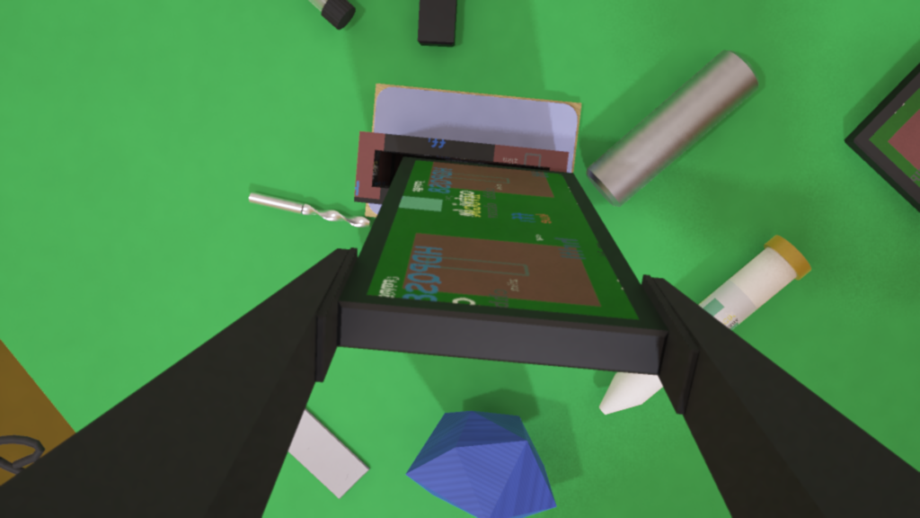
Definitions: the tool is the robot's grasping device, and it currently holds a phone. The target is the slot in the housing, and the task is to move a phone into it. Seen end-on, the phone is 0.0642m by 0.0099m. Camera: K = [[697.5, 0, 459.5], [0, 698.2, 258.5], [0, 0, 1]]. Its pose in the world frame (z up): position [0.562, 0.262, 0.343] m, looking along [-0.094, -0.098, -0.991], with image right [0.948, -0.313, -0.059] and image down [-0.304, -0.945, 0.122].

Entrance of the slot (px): (460,177)

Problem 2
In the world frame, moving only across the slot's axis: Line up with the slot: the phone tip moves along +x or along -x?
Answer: -x
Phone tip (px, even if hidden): (487,177)
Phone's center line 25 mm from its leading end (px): (488,193)

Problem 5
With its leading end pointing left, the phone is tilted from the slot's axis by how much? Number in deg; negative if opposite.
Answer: 2
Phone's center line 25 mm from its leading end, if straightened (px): (485,177)

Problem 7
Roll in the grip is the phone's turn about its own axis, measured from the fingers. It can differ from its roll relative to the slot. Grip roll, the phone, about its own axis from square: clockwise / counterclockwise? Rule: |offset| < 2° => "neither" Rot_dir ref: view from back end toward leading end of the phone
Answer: neither

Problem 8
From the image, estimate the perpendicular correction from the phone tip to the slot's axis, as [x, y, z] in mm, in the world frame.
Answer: [-10.3, 3.3, 0.0]
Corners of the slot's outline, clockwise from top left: (374,149), (550,167), (545,204), (371,186)

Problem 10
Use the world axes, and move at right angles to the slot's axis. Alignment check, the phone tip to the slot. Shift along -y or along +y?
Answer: +y

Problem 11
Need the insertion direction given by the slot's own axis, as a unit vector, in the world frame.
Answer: [0.00, 0.00, -1.00]
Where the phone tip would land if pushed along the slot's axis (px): (487,177)

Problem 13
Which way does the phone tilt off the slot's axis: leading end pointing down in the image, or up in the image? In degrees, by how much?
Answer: 13° up

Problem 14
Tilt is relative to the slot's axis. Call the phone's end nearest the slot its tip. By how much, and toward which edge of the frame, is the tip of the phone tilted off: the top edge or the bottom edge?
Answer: 13° toward the top edge

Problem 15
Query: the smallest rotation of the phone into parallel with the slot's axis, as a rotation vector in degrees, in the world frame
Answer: [-13, 2, 0]
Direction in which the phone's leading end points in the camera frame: [0.02, -0.34, 0.94]
